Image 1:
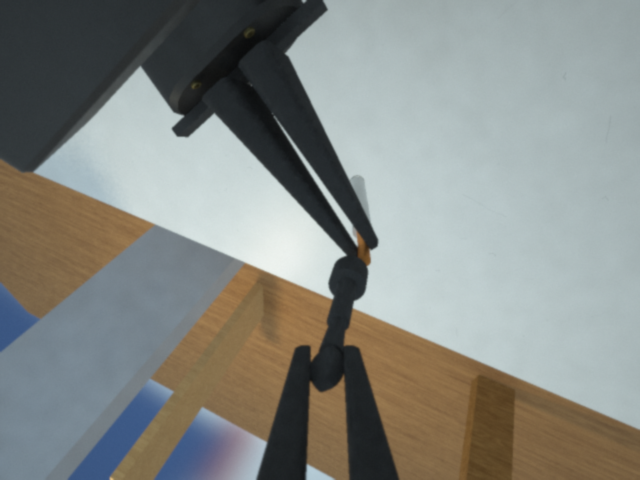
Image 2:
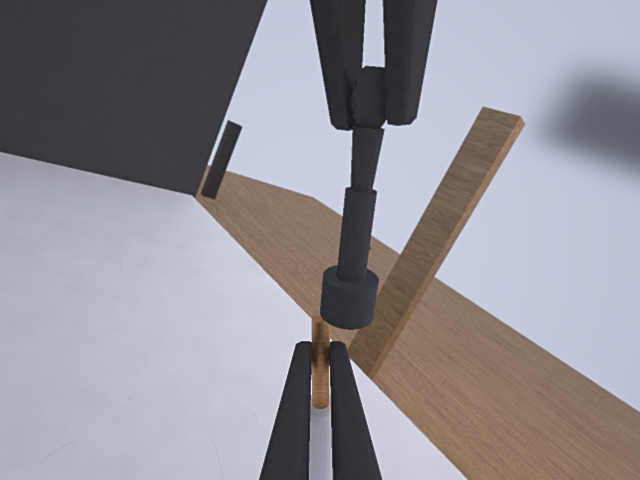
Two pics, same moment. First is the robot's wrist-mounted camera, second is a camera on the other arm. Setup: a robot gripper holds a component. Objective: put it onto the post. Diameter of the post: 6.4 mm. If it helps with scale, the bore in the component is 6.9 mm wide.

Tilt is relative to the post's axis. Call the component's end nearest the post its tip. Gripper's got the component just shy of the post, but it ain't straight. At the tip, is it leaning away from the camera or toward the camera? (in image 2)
Away
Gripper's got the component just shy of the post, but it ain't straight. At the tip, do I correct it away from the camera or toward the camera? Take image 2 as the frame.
Toward
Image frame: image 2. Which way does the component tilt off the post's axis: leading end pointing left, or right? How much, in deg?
left, 4 degrees
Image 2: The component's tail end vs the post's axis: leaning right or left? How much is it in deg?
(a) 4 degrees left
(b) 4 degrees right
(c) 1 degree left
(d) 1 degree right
b
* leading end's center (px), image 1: (350, 271)
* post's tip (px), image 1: (364, 261)
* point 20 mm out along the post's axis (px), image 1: (367, 284)
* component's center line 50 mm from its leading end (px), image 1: (335, 334)
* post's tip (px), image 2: (320, 317)
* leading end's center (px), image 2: (346, 314)
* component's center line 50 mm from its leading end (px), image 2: (364, 164)
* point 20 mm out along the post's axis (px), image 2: (320, 261)
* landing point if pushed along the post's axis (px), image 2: (346, 317)
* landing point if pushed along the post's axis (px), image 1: (350, 269)
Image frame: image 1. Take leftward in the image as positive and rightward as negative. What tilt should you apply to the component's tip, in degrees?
7°
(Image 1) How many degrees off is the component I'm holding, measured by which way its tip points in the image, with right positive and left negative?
7°
